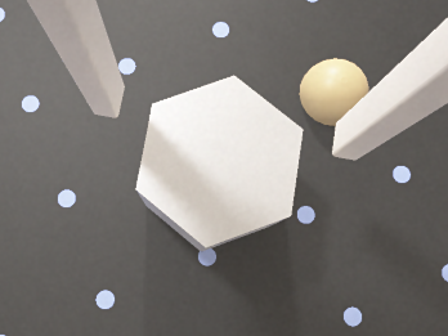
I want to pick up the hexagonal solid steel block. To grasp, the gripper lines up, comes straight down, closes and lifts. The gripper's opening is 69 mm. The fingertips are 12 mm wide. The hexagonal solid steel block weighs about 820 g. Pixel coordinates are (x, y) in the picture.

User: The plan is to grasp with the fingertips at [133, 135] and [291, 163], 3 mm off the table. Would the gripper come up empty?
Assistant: No.
